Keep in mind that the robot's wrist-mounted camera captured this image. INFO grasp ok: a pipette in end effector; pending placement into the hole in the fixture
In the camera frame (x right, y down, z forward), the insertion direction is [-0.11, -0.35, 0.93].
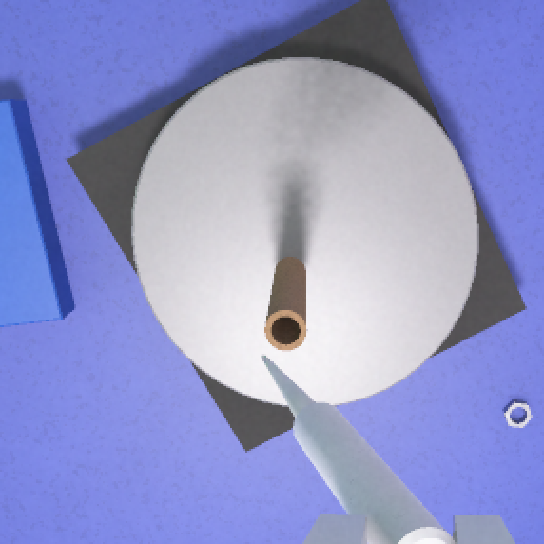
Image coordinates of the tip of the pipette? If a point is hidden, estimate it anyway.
[263, 356]
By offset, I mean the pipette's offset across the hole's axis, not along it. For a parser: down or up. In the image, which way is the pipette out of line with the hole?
down
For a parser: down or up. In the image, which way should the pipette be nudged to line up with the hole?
up
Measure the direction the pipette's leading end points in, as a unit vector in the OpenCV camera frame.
[-0.34, -0.33, 0.88]
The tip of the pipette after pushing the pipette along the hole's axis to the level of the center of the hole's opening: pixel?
[267, 334]
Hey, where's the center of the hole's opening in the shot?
[285, 330]
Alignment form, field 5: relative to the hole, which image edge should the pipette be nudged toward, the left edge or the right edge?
Right edge
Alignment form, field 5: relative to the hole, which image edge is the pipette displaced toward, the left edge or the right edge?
Left edge
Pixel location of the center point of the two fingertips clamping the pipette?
[409, 537]
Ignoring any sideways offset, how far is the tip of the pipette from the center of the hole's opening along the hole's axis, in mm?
Hard to tell when looking along the axis: roughly 18 to 42 mm. A look from the side would settle it.
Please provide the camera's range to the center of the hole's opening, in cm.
23.7 cm
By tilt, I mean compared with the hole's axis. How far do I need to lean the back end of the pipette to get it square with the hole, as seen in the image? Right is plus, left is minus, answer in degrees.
-13.1°
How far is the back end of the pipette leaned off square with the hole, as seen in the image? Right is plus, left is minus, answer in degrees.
13.1°
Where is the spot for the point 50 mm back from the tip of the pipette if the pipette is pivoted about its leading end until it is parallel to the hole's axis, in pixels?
[251, 428]
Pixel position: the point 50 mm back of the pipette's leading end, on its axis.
[317, 424]
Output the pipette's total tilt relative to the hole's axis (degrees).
13.1°
